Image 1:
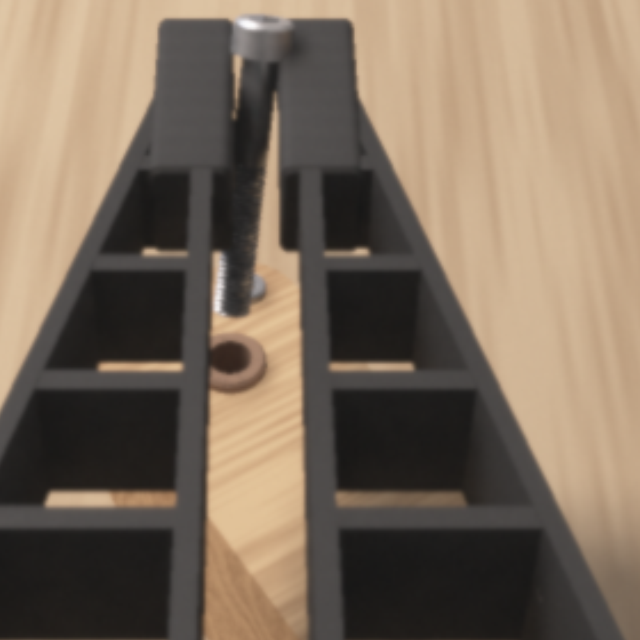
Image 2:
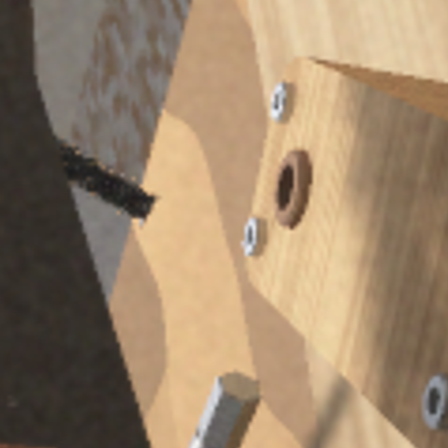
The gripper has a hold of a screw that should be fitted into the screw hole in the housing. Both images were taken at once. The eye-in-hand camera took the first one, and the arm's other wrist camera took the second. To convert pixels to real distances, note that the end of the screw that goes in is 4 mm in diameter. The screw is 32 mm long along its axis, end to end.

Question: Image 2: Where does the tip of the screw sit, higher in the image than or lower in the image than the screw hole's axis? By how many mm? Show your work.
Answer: Tip at [151, 211], screw hole at [285, 187]
Gap along the axis ≈ 15.5 mm
Pushed straight in, it lands at [295, 233]
Its miss has a component of 43.6 px toward the bottom of the picture
Scale that way ≈ 9.6 px/mm
Offset = 43.6 / 9.6 = 4.5 mm
So: lower, 4.5 mm
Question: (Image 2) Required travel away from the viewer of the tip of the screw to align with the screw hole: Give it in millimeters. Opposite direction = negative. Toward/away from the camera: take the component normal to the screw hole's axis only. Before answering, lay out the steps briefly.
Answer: Image 2: tip at [151, 211], screw hole at [285, 187]
Image 1: tip at [231, 312], screw hole at [230, 357]
Let g be the gap along the axis, d the offset away from image 2's camera, and s the offset downward in image 2
s ≈ 4.5 mm
In image 2 it looks 12.9 mm out along the axis: 0.95 g + 0.32 d = 12.9
In image 1 it looks 0.3 mm across the axis (right is positive): -0.66 d - 0.75 s = 0.3
Solving: g = 15.5 mm, d = -5.6 mm
So: +5.6
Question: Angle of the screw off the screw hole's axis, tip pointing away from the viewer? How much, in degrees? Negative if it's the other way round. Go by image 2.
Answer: -15
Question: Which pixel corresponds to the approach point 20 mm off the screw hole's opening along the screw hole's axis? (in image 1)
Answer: [228, 233]
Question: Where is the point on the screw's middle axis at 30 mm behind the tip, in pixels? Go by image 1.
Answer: [263, 36]
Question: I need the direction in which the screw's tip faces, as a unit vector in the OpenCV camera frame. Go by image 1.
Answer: [-0.11, 0.96, 0.26]
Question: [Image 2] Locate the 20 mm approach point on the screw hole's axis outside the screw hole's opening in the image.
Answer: [103, 159]
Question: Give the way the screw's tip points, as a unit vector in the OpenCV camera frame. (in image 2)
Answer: [0.85, 0.50, -0.15]
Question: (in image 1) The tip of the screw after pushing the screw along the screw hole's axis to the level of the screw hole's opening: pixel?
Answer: [233, 406]
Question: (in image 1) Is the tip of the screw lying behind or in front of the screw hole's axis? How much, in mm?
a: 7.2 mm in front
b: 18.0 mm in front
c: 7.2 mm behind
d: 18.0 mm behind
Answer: a
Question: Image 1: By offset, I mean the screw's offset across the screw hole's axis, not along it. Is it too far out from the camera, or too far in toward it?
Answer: Too far in toward the camera, 7.2 mm.
